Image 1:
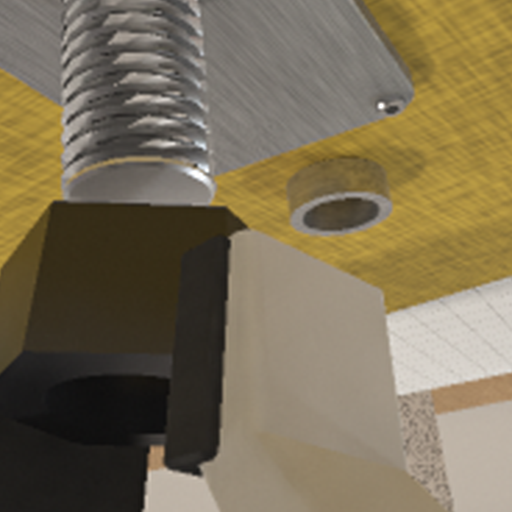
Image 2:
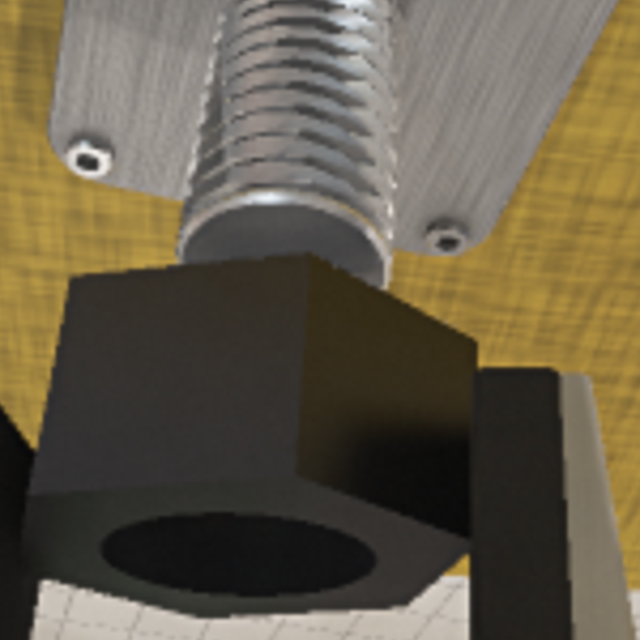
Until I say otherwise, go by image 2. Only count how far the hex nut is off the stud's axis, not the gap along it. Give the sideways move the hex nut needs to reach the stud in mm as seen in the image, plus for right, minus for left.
+1.2 mm
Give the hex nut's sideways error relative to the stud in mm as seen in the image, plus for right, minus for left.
-1.2 mm
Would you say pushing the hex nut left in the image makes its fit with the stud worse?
Yes
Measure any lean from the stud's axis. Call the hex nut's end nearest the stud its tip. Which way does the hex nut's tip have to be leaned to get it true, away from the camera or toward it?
Away
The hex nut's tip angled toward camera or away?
toward
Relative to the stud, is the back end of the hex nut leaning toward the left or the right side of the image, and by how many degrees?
Toward the right side, 2 degrees
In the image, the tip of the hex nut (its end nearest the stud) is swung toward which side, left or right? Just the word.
left
